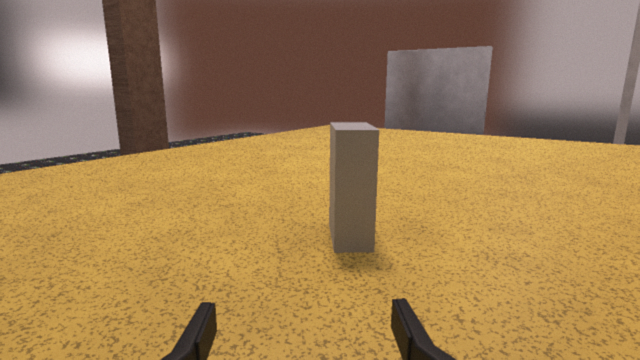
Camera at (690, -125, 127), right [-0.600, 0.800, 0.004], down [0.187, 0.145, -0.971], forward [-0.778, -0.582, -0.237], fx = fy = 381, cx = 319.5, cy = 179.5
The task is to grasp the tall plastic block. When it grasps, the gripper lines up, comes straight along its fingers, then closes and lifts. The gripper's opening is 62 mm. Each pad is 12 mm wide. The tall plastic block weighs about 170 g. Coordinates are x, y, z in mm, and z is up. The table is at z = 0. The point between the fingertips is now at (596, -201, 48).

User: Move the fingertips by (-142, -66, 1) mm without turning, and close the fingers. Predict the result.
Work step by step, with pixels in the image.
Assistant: Open fingertips: (315, 194) and (397, 193)
Their height above the table: 50 mm
Way in: clear.
Between the pads: nothing. They close 5 mm short of it.
Answer: The fingers miss it, and close on air.
